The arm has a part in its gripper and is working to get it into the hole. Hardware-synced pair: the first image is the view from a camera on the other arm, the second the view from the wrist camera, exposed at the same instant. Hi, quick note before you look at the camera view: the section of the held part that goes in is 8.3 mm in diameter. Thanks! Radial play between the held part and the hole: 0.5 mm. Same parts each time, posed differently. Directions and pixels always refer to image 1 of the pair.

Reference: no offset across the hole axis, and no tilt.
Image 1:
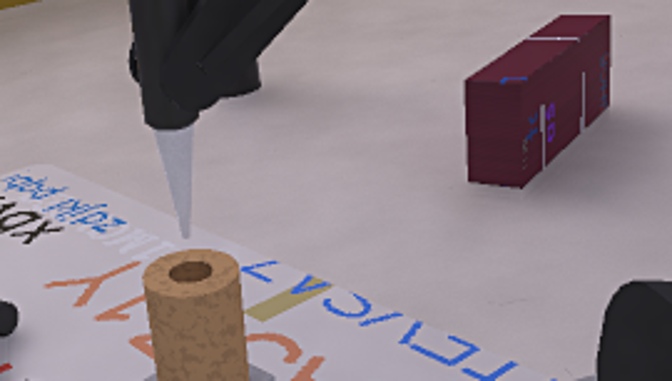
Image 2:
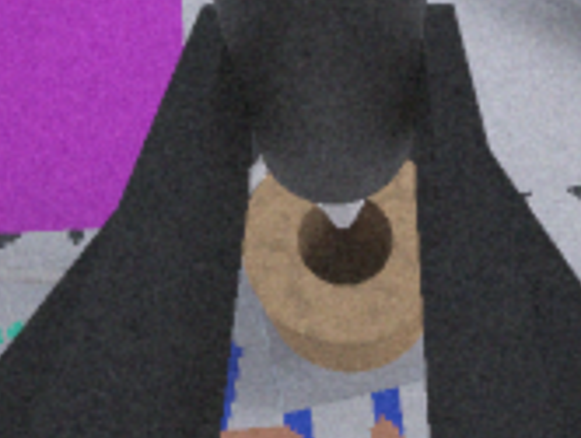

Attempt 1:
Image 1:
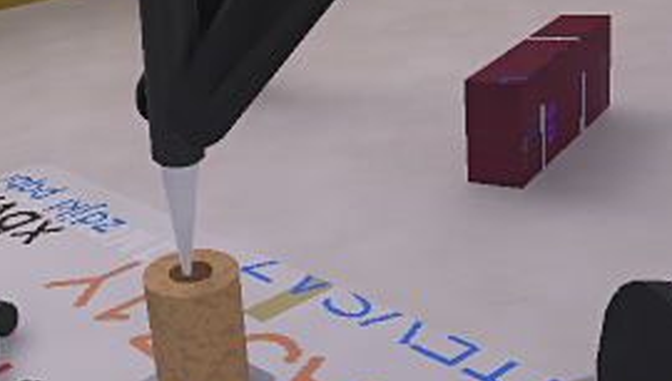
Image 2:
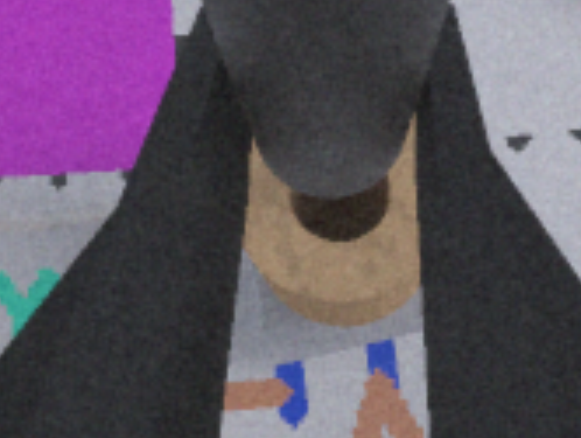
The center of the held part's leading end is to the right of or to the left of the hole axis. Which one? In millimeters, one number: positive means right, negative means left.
-0.8

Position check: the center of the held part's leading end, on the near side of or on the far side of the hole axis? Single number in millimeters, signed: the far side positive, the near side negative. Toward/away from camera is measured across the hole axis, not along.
-1.2

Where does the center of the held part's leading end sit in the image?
(186, 273)

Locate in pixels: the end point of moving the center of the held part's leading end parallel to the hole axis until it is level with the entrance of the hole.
(187, 275)

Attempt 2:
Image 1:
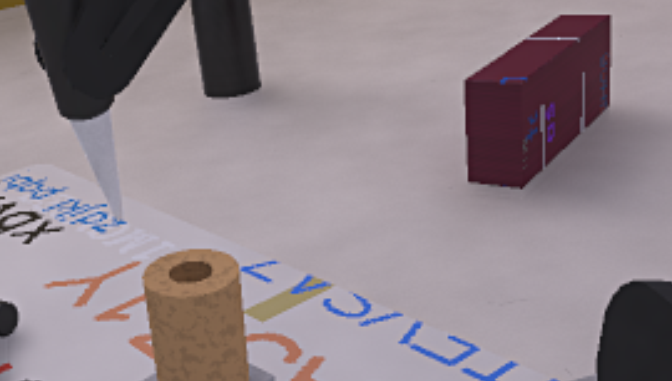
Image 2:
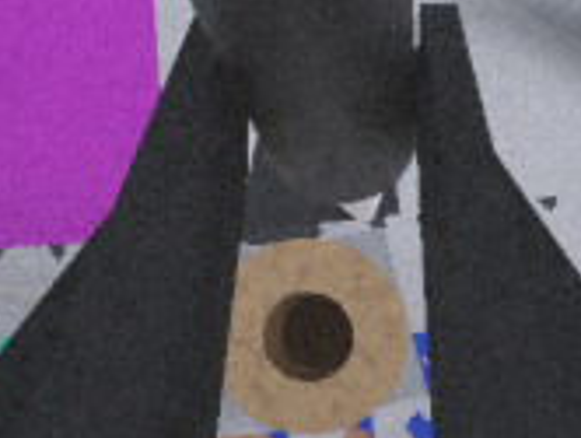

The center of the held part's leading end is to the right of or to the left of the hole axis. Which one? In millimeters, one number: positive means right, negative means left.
-13.0

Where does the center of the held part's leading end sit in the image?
(119, 218)

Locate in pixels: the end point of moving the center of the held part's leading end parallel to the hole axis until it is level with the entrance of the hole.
(129, 278)
